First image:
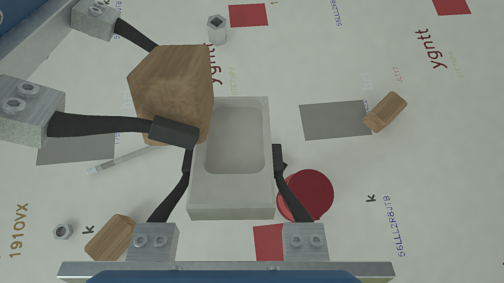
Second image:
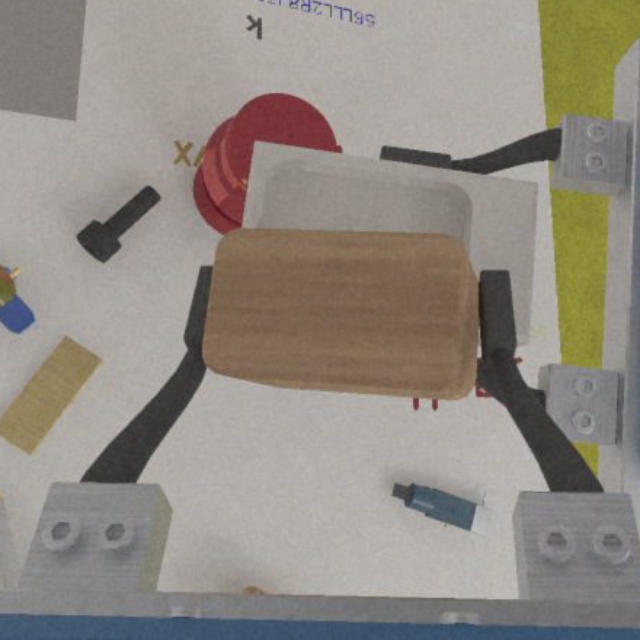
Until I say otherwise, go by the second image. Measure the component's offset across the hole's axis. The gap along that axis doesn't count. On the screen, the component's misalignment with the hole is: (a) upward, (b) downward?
(b) downward
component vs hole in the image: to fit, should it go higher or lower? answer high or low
high
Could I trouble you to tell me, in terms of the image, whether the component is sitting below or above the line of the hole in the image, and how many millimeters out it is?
Below, 24 mm
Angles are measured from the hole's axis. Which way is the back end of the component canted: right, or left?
It's canted left.
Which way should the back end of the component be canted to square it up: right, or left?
It should be canted right.
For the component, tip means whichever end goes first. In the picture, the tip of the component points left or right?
right
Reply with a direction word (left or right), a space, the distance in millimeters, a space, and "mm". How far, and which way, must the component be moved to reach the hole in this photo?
right 1 mm
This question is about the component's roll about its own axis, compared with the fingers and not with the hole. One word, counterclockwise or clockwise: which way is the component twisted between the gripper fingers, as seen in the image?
clockwise
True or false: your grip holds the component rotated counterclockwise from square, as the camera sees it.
False
